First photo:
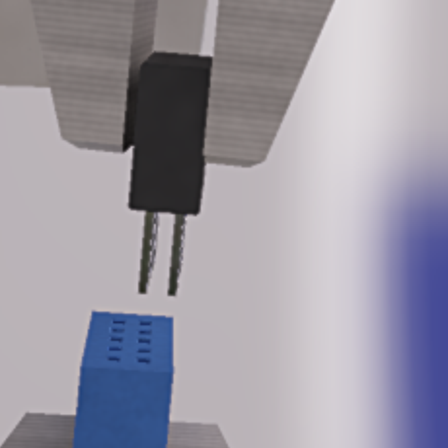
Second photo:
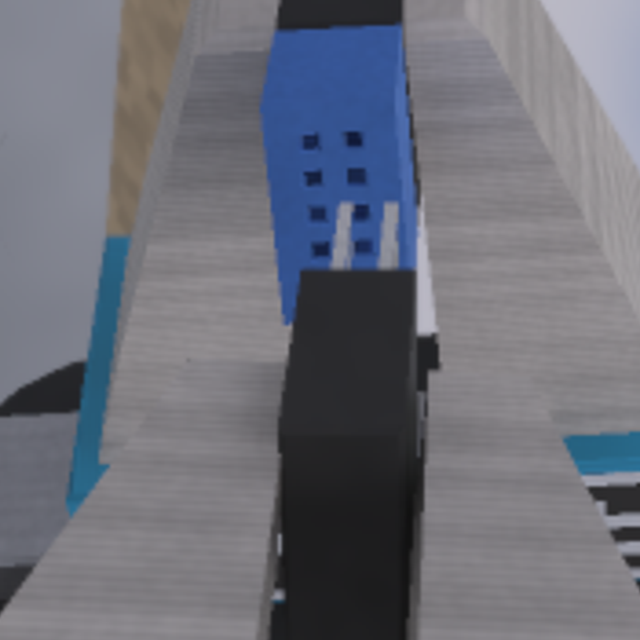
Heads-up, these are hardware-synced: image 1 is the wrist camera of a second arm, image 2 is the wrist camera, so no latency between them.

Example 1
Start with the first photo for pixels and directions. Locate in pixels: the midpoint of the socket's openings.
(130, 339)
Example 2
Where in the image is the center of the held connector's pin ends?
(161, 278)
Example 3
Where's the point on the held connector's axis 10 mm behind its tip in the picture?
(170, 168)
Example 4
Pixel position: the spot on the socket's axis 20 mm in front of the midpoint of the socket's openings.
(151, 121)
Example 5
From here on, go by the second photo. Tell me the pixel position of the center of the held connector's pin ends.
(370, 283)
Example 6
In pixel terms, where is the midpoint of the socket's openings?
(338, 214)
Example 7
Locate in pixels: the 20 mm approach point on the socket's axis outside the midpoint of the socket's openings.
(309, 453)
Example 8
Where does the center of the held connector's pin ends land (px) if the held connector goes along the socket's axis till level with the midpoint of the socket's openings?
(376, 219)
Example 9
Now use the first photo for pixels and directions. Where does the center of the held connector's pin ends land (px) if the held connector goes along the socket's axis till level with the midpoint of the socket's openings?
(154, 343)
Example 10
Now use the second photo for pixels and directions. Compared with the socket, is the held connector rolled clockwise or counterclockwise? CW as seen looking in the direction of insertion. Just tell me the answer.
Clockwise
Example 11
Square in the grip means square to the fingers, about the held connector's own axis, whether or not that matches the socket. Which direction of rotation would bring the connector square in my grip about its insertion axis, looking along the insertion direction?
Clockwise
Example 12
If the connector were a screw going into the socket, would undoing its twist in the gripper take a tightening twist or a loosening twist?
It would take a tightening twist of 5 degrees.
